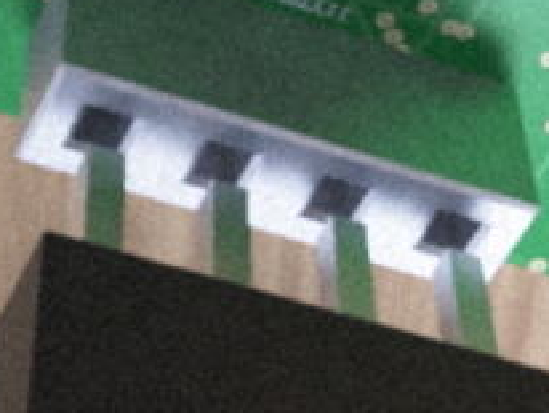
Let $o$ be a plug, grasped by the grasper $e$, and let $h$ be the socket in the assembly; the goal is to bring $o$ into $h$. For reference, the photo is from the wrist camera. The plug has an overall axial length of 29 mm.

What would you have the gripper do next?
It's lined up and straight, so guide it straight in.
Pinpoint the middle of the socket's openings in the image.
(280, 187)
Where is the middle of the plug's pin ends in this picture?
(282, 214)
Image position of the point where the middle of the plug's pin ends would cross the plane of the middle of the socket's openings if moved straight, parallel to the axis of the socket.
(281, 188)
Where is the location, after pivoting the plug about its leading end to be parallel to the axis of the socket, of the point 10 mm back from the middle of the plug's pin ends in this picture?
(289, 351)
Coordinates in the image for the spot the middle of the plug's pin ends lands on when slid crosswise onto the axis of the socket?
(281, 213)
